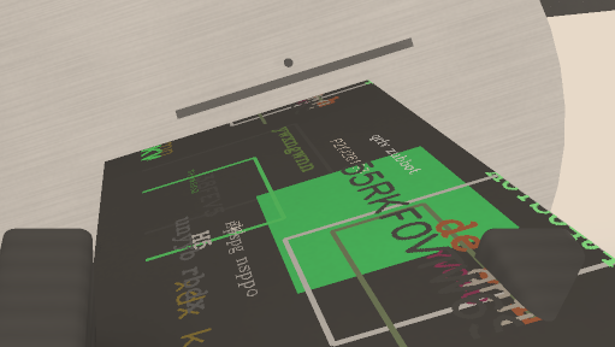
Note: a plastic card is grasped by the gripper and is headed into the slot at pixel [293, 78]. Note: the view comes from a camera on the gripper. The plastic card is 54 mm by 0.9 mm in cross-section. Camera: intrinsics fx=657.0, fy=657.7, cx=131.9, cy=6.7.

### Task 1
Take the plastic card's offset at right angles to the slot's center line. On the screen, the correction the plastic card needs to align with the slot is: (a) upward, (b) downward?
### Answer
(a) upward

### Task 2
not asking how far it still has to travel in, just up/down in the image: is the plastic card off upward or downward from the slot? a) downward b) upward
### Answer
a

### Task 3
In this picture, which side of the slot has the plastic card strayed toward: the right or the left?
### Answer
It has strayed toward the left.

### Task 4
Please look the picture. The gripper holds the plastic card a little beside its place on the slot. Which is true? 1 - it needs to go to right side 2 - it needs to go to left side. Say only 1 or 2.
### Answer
1

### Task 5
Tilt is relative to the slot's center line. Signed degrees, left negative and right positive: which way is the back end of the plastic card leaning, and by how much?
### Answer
+3°

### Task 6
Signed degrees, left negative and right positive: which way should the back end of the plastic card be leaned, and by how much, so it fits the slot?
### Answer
-3°

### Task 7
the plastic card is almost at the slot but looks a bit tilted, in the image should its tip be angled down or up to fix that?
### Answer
its tip should be angled down.
